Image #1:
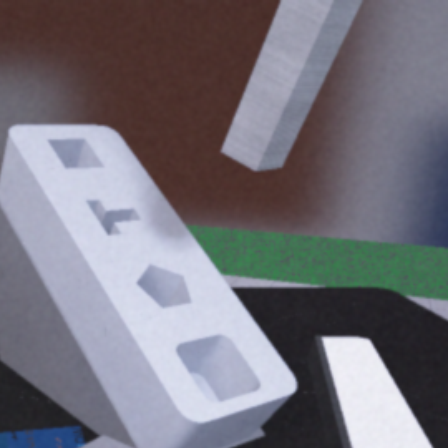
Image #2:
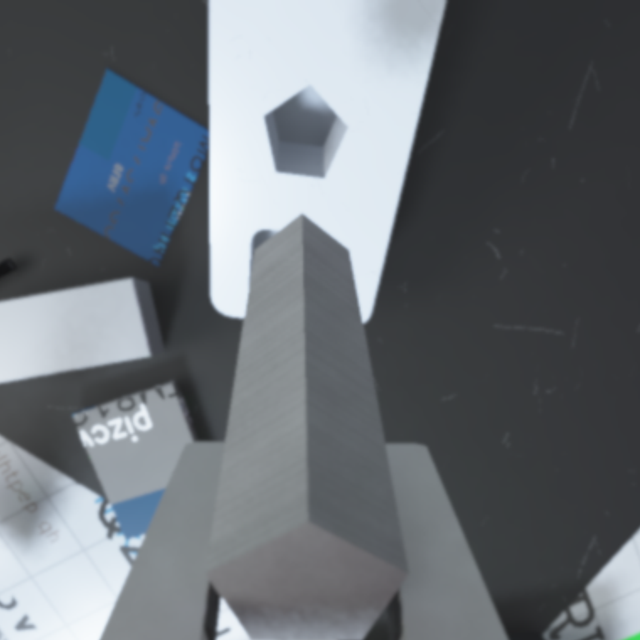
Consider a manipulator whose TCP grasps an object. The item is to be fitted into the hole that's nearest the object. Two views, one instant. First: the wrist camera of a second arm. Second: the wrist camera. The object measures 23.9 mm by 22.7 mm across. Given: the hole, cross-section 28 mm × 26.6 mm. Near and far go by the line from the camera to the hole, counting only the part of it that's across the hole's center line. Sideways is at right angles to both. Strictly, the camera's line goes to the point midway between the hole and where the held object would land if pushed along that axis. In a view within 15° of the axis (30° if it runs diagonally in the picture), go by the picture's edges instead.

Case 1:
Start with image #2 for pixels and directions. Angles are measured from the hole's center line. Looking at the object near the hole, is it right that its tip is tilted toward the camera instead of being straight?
No

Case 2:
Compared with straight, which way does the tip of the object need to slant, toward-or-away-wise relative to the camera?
Toward the camera

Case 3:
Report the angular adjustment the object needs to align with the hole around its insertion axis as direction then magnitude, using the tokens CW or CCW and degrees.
CW 6.6

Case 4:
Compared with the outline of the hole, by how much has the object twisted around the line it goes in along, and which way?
Anticlockwise, 6.6°.

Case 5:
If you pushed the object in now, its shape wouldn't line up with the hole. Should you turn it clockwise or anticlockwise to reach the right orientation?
Turn it clockwise.

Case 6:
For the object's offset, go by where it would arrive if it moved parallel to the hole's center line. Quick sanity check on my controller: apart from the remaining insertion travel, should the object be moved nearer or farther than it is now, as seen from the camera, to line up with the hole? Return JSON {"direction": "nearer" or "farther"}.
{"direction": "nearer"}
